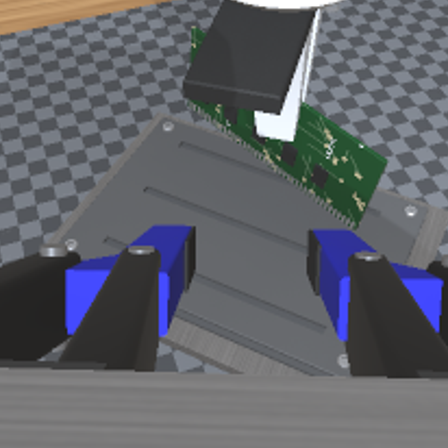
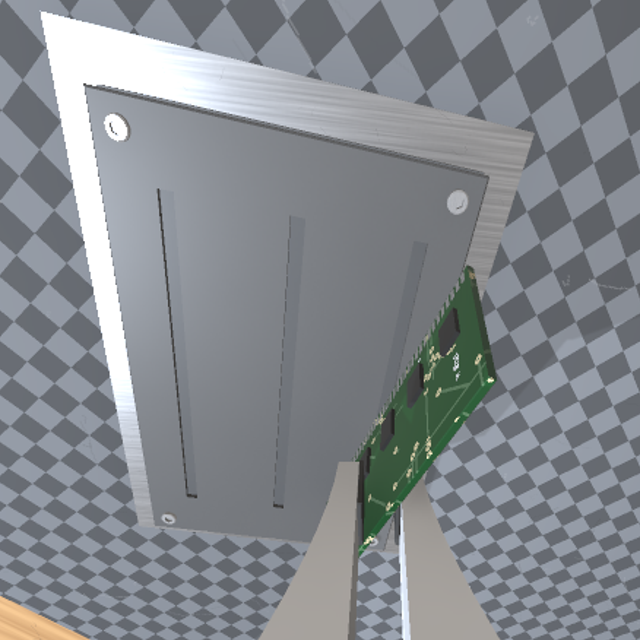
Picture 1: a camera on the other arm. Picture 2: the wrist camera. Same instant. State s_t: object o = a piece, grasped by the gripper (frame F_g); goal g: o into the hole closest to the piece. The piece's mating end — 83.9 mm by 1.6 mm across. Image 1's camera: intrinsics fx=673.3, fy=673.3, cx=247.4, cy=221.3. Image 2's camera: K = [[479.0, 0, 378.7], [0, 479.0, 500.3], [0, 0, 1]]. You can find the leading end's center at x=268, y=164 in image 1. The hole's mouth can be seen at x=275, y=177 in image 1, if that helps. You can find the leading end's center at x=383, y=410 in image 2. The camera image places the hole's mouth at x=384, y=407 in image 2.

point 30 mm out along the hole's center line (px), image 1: x=278, y=119
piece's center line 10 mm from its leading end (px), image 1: x=272, y=147
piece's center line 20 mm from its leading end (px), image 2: x=381, y=463
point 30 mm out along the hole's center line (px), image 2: x=389, y=472
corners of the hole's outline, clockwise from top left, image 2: x=413, y=242, x=427, y=245, x=365, y=517, x=355, y=515
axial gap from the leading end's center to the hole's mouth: 6.8 mm
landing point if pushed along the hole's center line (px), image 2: x=382, y=398
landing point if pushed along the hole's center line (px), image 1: x=268, y=176

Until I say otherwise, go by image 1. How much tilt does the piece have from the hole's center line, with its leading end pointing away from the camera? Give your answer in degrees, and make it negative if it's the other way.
5.5

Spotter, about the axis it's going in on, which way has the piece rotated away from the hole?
Clockwise

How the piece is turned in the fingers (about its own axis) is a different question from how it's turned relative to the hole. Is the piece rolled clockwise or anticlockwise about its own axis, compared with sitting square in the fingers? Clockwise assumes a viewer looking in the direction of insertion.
clockwise

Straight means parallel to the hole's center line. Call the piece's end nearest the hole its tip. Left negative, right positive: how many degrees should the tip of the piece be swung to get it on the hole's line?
6.9°

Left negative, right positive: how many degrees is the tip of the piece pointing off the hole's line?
-6.9°

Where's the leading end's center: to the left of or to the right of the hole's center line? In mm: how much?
3.0 mm left

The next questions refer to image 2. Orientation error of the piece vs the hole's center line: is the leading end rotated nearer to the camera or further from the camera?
nearer
